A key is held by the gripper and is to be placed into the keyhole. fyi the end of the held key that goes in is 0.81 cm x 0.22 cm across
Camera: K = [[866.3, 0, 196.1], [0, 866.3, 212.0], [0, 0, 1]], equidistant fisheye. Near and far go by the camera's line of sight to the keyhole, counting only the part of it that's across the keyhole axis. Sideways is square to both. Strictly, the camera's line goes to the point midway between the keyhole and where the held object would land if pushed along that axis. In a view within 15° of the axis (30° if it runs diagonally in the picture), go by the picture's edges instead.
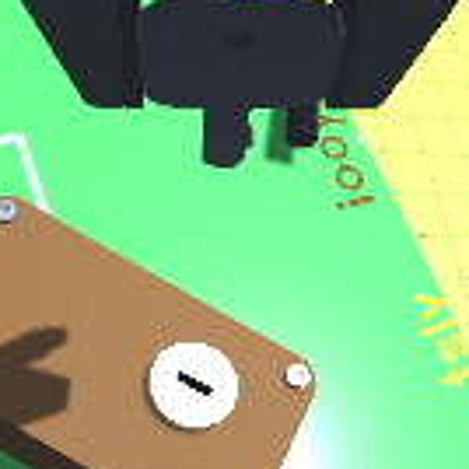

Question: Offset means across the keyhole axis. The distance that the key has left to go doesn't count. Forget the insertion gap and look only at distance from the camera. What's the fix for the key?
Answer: Move it toward the camera.
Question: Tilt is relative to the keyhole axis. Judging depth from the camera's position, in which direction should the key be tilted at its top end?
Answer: Away from the camera's position
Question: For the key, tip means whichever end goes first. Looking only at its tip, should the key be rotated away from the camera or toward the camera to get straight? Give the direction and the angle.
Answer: Toward the camera, 17.3°
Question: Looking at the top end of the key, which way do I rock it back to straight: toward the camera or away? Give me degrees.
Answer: Away from the camera, 17.3°
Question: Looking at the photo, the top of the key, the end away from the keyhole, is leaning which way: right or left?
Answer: left
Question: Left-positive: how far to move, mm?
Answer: -16.7 mm
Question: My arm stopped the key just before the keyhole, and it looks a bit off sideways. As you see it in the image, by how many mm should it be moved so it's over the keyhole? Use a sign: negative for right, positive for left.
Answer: -16.7 mm
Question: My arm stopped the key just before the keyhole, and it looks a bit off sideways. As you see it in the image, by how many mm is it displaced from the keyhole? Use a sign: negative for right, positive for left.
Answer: +16.7 mm
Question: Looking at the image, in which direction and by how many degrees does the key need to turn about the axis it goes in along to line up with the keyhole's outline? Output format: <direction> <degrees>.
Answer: clockwise 27.9
